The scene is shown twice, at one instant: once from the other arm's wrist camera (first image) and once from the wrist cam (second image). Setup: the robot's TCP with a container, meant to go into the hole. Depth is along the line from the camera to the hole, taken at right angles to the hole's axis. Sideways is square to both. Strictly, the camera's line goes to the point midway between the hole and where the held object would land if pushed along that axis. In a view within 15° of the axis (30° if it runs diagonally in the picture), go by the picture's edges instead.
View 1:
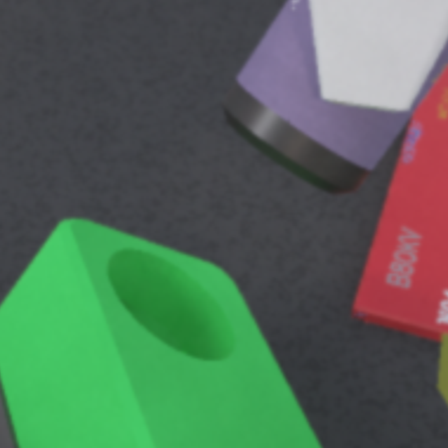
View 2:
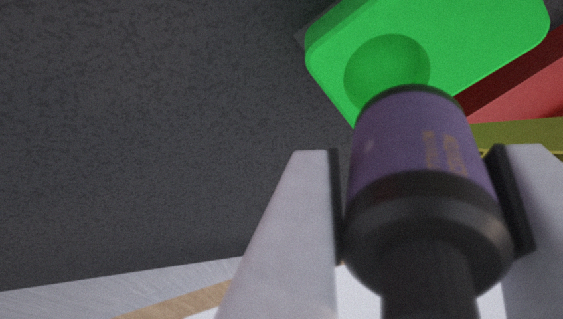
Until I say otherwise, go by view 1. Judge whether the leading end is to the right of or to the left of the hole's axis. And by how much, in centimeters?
Left, 0.14 cm

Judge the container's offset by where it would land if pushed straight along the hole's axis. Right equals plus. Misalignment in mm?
-1.4 mm

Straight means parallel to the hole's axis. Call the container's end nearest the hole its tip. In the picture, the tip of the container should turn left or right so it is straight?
left

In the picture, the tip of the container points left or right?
right

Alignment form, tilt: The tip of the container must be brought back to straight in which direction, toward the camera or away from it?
The tip must be brought back 9.1° away from the camera.

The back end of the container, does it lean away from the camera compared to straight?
Yes
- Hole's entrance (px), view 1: [172, 303]
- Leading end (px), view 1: [282, 155]
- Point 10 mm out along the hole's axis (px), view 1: [205, 262]
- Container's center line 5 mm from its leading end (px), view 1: [300, 129]
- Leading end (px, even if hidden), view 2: [407, 129]
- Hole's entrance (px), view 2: [386, 77]
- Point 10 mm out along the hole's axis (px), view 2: [392, 89]
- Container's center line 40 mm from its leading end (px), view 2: [421, 257]
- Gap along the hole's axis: 3.27 cm
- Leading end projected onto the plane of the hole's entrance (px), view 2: [383, 81]
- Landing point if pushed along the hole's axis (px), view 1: [167, 296]

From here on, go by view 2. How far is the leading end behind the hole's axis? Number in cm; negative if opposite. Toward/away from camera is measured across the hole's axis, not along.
0.07
